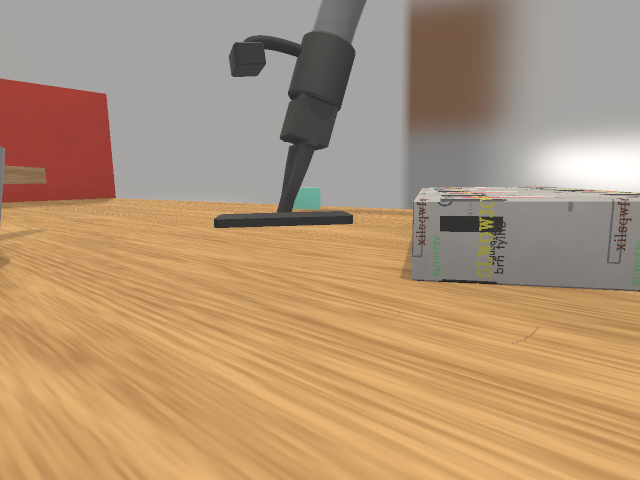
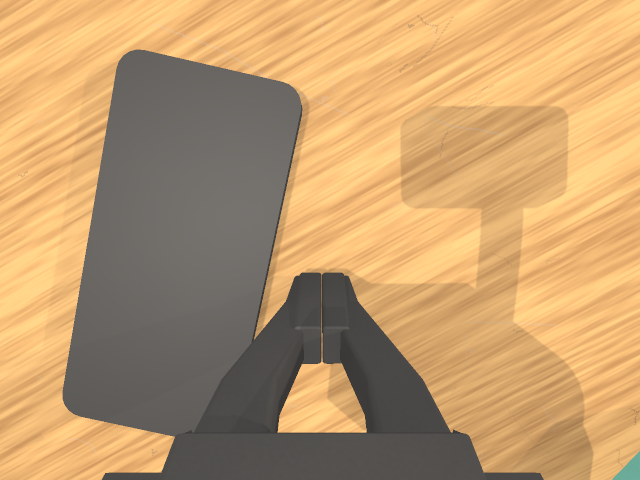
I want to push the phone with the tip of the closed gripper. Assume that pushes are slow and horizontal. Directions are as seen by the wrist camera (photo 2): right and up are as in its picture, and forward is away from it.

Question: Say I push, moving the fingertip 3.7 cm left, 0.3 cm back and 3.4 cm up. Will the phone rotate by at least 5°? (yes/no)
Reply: yes

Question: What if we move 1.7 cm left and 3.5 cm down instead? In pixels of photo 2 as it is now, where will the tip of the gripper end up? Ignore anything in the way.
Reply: [276, 379]

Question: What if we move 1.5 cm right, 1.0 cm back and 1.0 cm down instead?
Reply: [364, 318]

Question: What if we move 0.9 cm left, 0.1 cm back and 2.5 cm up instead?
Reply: [298, 222]
